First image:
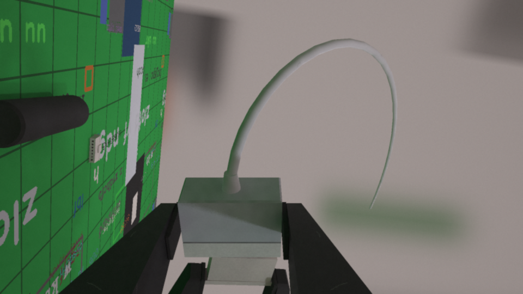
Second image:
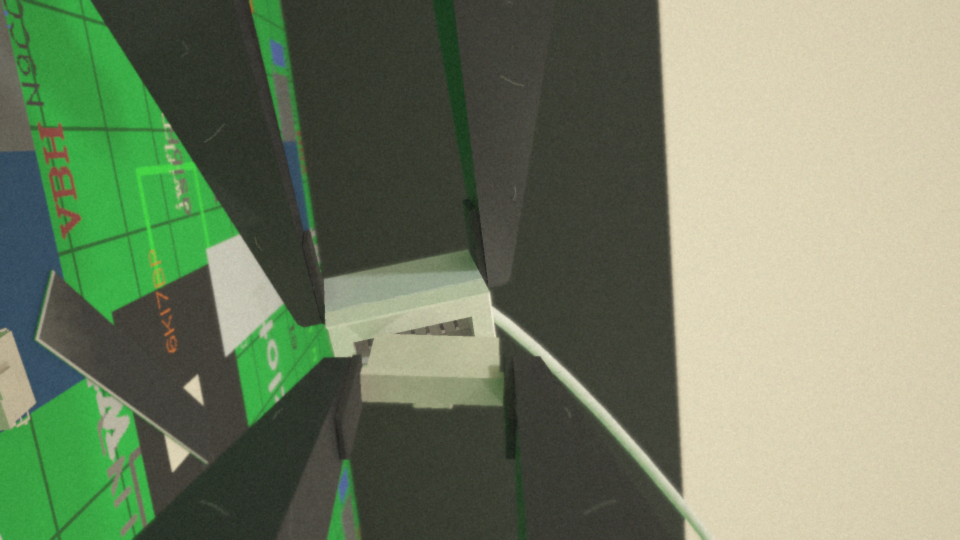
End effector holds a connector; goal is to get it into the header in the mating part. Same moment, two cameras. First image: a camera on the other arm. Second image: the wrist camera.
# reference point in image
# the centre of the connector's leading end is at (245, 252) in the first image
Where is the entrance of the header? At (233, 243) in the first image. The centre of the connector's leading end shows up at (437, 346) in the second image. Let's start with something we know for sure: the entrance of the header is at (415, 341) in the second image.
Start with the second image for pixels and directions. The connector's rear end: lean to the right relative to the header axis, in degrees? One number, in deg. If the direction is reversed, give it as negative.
-13
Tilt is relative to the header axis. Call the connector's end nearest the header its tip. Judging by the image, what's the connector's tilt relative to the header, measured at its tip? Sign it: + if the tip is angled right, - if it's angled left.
13°
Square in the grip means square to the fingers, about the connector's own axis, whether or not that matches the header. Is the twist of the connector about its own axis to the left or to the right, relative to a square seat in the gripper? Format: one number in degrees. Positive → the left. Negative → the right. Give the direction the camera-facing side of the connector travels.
-2
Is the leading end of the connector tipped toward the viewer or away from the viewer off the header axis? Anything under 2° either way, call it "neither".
neither
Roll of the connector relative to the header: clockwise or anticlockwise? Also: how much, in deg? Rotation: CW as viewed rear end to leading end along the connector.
9° clockwise
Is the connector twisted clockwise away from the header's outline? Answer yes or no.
Yes
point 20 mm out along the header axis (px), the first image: (235, 282)
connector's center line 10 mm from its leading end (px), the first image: (239, 270)
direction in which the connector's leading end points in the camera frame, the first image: [0.22, -0.84, -0.50]
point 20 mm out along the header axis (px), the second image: (429, 396)
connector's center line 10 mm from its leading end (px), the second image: (433, 376)
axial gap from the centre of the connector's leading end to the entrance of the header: 4.0 mm
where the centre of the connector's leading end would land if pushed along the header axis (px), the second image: (434, 336)
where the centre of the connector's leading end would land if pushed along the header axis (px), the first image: (244, 243)
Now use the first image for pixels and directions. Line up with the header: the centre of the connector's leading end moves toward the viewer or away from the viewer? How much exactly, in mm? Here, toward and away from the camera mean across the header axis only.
0.4 mm away
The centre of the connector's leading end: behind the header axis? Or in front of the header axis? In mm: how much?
0.4 mm in front
